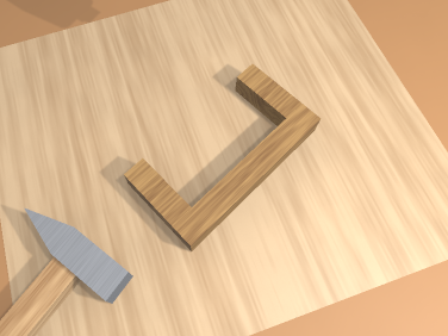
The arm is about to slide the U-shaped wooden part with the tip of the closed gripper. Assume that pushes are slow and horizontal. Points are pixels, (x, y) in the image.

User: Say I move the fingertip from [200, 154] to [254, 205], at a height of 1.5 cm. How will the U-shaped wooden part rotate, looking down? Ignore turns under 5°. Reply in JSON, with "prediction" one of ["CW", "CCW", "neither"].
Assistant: {"prediction": "CCW"}
